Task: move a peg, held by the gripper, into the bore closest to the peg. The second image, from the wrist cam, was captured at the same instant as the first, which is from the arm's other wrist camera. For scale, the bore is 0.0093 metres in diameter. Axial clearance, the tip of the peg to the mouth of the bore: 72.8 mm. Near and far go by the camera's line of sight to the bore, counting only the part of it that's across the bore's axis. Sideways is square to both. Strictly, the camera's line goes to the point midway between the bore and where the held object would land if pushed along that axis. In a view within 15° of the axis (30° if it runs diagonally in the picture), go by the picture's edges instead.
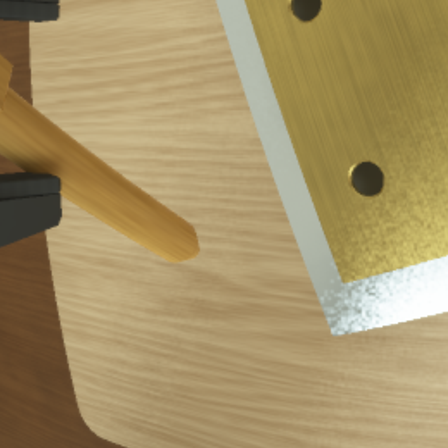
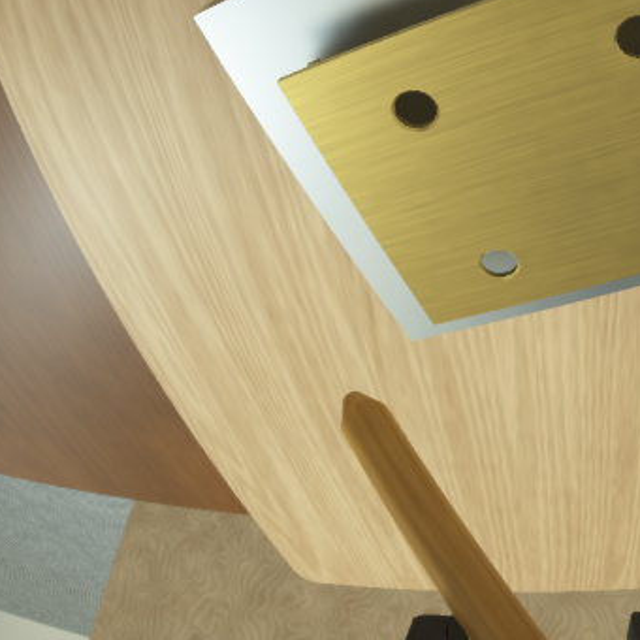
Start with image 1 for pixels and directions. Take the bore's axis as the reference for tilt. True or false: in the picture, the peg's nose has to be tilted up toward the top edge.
True
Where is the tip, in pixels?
[192, 250]
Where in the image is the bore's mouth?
[366, 179]
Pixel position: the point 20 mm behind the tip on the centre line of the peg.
[117, 202]
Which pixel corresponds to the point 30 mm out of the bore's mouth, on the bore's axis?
[311, 203]
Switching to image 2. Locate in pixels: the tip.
[352, 398]
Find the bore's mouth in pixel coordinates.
[415, 111]
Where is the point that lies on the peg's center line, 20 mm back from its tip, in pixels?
[420, 510]
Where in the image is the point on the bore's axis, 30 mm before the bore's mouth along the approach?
[392, 200]
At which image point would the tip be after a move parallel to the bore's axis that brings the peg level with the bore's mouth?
[418, 113]
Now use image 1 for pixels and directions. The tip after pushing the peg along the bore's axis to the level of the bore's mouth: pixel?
[368, 177]
